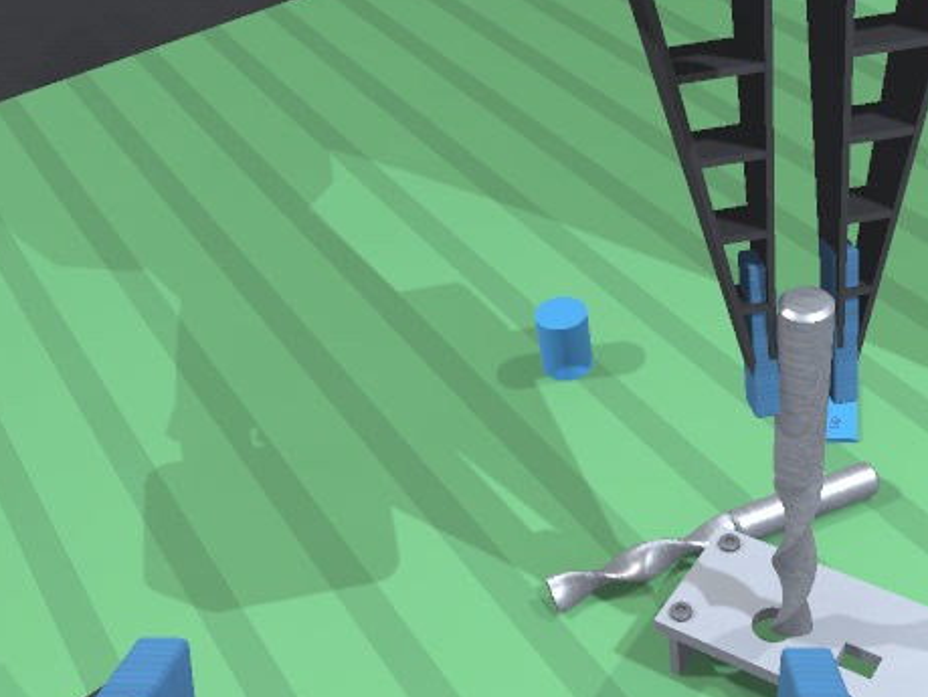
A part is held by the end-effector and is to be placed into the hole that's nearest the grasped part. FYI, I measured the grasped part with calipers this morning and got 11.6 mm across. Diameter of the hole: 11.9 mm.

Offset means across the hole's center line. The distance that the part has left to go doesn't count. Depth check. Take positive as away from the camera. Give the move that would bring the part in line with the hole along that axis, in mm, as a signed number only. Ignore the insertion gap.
+1.3
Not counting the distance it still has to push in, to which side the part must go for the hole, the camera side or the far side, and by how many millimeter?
To the far side, 1.3 mm.
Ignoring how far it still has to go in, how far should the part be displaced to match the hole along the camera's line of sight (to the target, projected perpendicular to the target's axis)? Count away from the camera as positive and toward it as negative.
+1.3 mm
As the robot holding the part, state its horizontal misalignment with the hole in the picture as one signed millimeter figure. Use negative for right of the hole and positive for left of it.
-4.7 mm
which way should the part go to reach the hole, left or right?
left
